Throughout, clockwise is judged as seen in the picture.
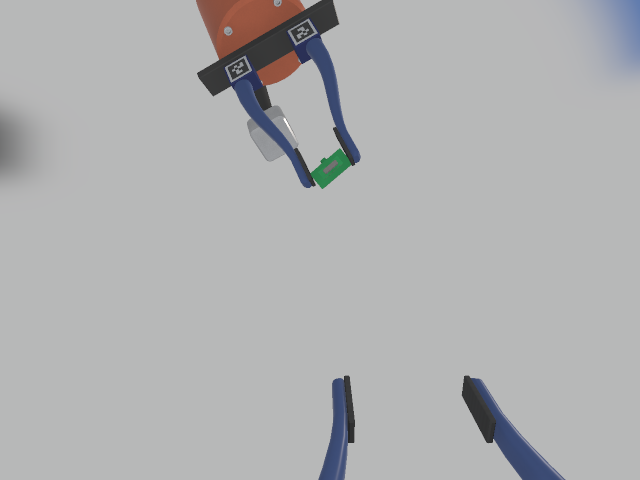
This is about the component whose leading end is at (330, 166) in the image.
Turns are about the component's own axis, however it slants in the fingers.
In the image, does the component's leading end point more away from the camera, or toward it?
Toward

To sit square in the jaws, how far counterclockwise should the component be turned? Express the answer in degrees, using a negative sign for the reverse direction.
-13
